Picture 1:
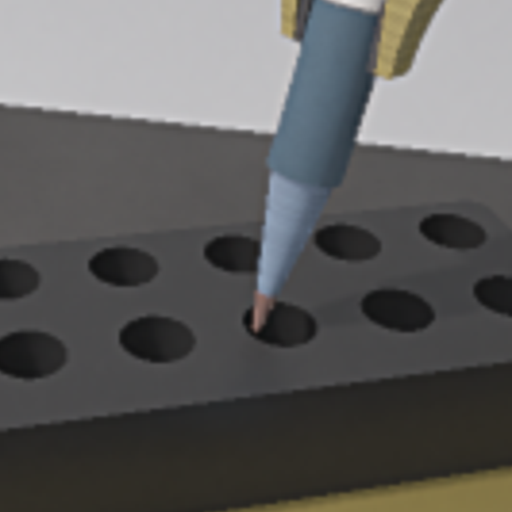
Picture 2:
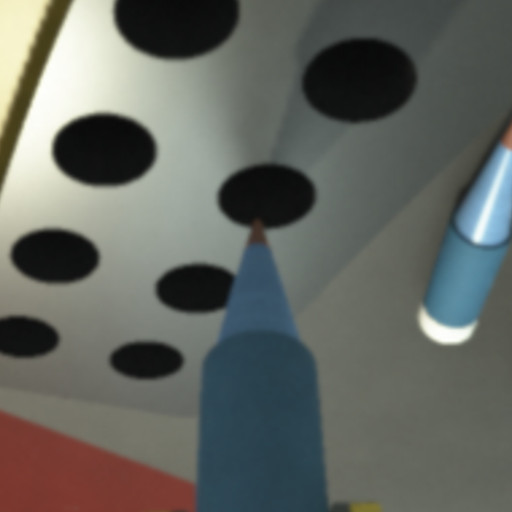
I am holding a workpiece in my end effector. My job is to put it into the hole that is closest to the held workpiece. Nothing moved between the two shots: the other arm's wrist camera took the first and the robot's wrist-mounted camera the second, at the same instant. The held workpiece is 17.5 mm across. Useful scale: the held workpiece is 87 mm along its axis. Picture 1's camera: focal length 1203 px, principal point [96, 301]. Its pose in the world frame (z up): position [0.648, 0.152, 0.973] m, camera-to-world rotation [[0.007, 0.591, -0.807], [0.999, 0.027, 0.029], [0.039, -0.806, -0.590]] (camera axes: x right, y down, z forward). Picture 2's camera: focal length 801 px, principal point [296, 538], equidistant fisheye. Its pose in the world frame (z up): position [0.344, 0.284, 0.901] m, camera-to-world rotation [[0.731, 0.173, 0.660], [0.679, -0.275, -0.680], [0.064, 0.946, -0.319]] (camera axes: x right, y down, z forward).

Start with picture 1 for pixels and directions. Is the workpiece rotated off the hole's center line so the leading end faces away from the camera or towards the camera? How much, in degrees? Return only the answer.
Towards, 13 degrees

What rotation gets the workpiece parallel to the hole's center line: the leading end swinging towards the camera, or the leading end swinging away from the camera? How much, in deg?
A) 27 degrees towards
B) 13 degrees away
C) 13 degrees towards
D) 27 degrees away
B

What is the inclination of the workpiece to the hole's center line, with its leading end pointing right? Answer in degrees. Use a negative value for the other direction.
-8

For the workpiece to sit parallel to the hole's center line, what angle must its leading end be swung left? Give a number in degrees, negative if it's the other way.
-8

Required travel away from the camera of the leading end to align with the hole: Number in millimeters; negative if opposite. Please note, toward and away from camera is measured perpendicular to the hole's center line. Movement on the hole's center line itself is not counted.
4
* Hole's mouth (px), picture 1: [280, 323]
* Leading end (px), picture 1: [256, 328]
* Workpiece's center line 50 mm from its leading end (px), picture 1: [317, 131]
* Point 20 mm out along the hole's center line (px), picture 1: [291, 255]
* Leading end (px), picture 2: [257, 224]
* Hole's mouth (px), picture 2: [266, 198]
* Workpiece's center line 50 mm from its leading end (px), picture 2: [260, 420]
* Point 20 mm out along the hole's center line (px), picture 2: [272, 284]
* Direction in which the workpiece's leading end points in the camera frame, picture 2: [-0.04, -0.83, 0.55]
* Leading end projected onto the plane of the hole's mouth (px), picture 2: [257, 221]
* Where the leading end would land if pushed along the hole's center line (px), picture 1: [256, 330]
